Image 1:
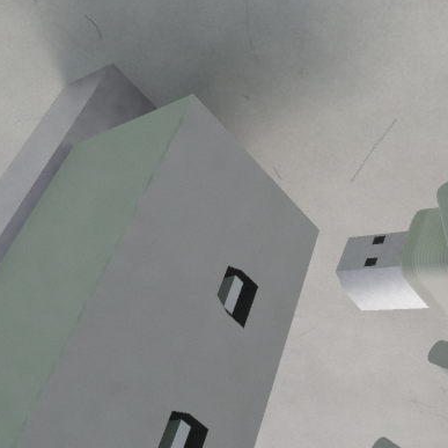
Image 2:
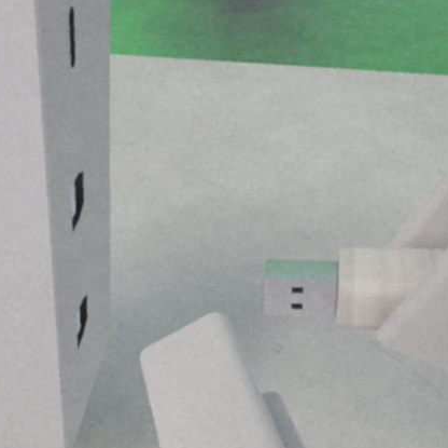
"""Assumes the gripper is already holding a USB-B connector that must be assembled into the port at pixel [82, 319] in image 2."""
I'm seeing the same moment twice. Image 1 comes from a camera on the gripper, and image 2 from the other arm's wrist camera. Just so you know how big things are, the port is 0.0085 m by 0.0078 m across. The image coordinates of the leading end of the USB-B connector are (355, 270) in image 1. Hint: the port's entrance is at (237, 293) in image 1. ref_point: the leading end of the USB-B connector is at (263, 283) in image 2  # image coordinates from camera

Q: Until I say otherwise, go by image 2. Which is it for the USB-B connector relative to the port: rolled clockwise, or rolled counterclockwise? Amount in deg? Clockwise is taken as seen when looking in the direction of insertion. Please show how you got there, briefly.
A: Across its tip, its midline runs from (263, 265) to (264, 301)
Matched to the port, that would run from (263, 265) to (264, 301)
So it's rolled about 0°
Answer: 0 deg

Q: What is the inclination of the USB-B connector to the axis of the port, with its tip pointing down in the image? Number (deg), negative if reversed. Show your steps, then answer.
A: Tip at (263, 283)
20 mm back along its center line: (389, 288)
If it were straight, that would be at (386, 299)
The difference has a component of 10.4 px up in the image
At about 5.95 px/mm, that's 10.4 / 5.95 = 1.7 mm
Its rear end leans asin(1.7 / 20) = 5° that way, so its tip points down in the image
Answer: 5

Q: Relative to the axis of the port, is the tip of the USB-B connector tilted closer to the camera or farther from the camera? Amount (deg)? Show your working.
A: If it were straight, the USB-B connector would be seen about 92° from end-on
It's seen about 86° from end-on
Its rear end leans 92 - 86 = 6° closer to the camera, so its tip points farther from the camera
Answer: Farther, 6 deg

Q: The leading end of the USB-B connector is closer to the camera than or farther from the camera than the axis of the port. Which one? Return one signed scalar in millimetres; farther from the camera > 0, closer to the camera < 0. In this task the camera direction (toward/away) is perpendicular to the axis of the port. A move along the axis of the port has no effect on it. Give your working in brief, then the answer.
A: Image 2: tip at (263, 283), port at (82, 319)
Image 1: tip at (355, 270), port at (237, 293)
Let g be the gap along the axis, d the offset away from image 2's camera, and s the offset downward in image 2
s ≈ -11.0 mm
In image 2 it looks 30.9 mm out along the axis: 0.98 g + 0.2 d + 0.01 s = 30.9
In image 1 it looks 0.6 mm across the axis (down is positive): -0.99 d - 0.11 s = 0.6
Solving: g = 31.5 mm, d = 0.6 mm
Answer: 0.6
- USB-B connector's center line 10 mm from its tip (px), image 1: (416, 265)
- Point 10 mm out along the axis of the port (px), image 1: (282, 283)
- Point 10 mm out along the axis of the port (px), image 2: (134, 327)
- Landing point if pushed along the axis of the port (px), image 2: (90, 261)
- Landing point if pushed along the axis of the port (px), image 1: (192, 307)

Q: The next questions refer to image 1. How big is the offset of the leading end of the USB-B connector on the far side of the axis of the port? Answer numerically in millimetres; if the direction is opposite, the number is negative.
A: -11.0

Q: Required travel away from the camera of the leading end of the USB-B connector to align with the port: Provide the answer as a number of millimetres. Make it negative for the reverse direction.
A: 11.0

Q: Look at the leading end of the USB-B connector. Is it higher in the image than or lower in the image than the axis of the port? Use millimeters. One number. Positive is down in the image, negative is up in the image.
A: 0.6

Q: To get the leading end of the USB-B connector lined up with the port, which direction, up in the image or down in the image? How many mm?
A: Up, 0.6 mm
